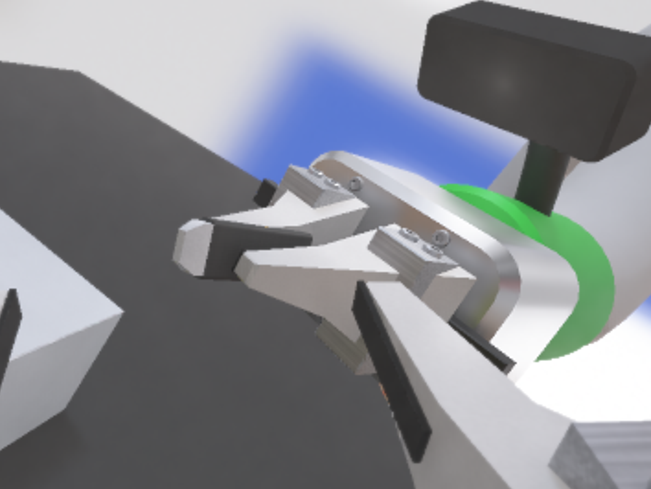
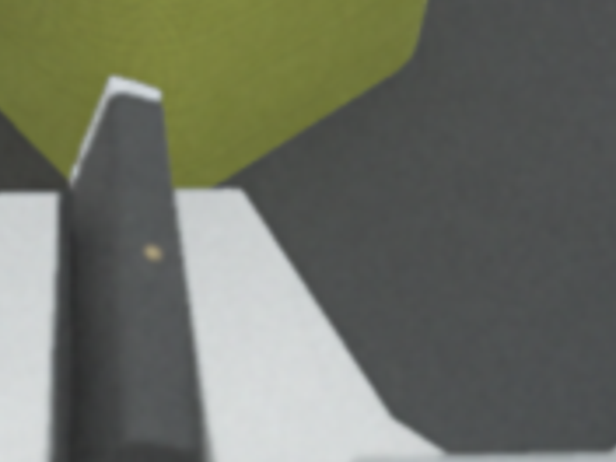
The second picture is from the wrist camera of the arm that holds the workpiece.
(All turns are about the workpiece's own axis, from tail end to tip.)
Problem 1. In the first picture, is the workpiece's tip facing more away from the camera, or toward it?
toward
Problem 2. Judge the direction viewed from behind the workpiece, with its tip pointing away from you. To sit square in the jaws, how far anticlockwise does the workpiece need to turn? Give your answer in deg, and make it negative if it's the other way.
19
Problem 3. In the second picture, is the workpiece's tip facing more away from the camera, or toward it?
away
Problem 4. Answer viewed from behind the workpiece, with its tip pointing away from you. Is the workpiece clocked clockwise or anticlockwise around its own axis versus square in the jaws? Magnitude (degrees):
clockwise, 19°
